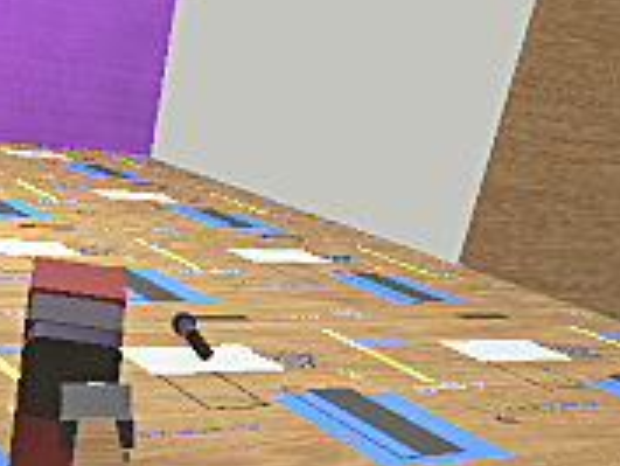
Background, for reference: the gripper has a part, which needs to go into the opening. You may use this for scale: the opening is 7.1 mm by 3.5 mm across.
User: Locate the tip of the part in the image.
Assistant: [95, 384]

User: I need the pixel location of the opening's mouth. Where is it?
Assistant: [72, 388]

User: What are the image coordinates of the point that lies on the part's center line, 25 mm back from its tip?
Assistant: [96, 418]

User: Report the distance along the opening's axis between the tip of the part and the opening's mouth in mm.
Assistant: Unclear at this size: about 2 to 32 mm. A closer look would help.

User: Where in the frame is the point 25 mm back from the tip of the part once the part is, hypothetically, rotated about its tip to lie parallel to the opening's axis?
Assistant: [96, 418]

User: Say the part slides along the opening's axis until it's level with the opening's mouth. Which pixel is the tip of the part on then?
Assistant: [94, 368]

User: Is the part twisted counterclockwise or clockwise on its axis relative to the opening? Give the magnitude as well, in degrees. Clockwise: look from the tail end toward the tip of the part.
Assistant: Can't tell exactly from this view: somewhere between 23° clockwise and 13° counterclockwise. A closer look or another angle would help.

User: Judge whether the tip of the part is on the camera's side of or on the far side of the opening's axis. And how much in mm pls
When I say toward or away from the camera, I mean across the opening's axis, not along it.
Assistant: 6 mm to the camera's side

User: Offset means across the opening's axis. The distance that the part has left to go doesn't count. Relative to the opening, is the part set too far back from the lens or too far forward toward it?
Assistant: Too far forward toward the lens, 6 mm.
